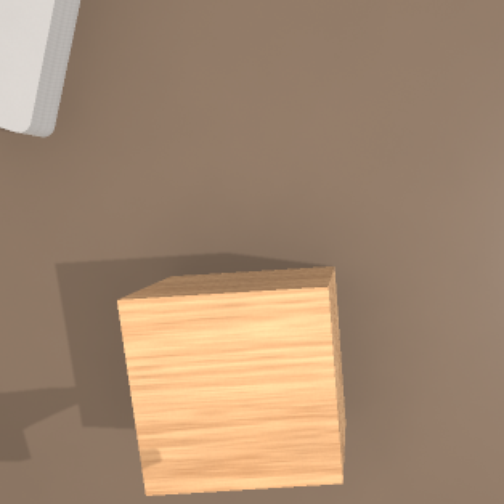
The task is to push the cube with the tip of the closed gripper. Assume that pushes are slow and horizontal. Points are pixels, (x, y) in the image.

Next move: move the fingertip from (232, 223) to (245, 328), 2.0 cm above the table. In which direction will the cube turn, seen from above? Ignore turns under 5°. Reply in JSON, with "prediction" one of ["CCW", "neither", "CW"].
{"prediction": "neither"}
